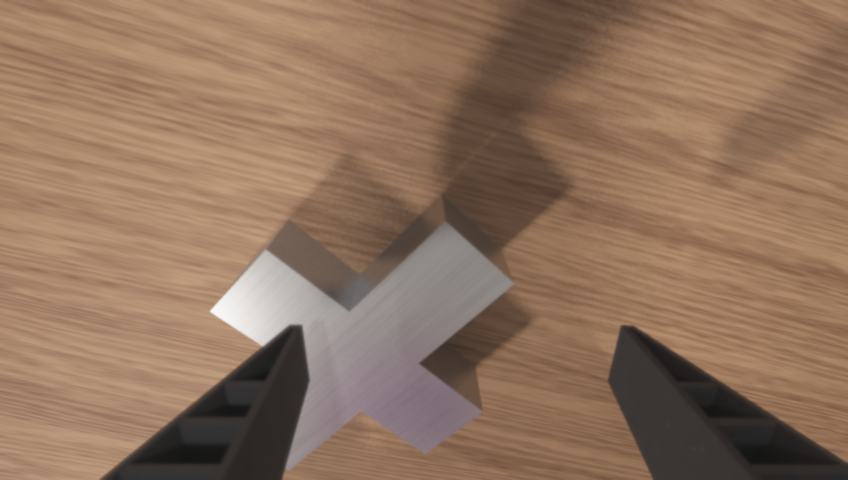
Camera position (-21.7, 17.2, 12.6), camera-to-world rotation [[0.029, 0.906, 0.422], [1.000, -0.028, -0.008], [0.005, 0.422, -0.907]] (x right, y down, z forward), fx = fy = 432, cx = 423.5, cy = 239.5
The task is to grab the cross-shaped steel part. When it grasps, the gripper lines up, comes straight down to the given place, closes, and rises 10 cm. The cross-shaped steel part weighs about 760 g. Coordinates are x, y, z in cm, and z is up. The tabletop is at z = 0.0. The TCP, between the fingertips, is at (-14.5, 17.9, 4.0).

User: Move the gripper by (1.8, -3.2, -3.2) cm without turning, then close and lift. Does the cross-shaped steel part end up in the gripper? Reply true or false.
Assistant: true

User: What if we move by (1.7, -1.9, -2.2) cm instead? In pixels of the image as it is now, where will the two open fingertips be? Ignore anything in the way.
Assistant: (270, 352) and (516, 352)

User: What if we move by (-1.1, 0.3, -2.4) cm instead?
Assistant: (331, 266) and (597, 267)
